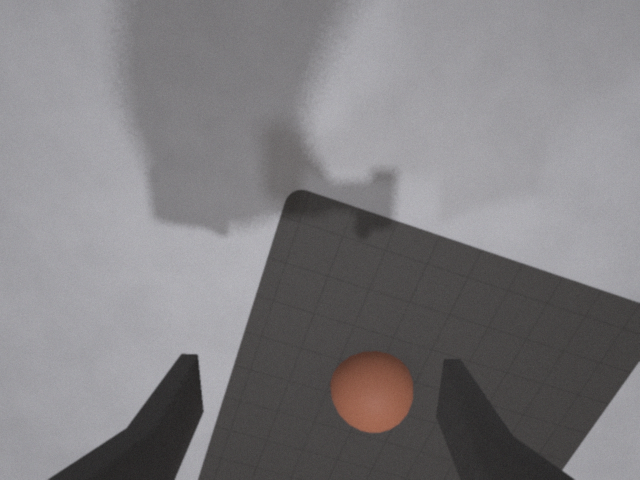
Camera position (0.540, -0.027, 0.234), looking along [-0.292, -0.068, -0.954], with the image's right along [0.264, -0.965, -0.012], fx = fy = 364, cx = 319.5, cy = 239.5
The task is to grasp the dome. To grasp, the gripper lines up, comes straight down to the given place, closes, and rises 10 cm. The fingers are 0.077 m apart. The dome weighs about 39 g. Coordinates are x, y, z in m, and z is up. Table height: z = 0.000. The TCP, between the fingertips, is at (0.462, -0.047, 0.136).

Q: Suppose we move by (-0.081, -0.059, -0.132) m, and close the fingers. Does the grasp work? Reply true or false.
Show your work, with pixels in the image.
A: Open fingertips: (318, 369) and (421, 371)
Their height above the table: 0.005 m
Way in: clear.
The fingers overlap it by 0.026 m from their tips.
Width at the pads: 0.059 m
Once gripped, the pads press on it about 15° from head-on.
Weight: about 39 g
Center of mass: (373, 397), 0.018 m horizontally from the middle of where it's gripped
The pads can hold that.
Answer: true

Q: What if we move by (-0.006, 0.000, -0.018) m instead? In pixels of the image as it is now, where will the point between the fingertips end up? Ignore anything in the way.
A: (316, 366)

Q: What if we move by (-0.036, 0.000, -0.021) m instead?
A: (297, 422)

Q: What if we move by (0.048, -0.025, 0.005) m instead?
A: (454, 279)

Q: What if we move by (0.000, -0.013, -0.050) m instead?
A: (349, 318)
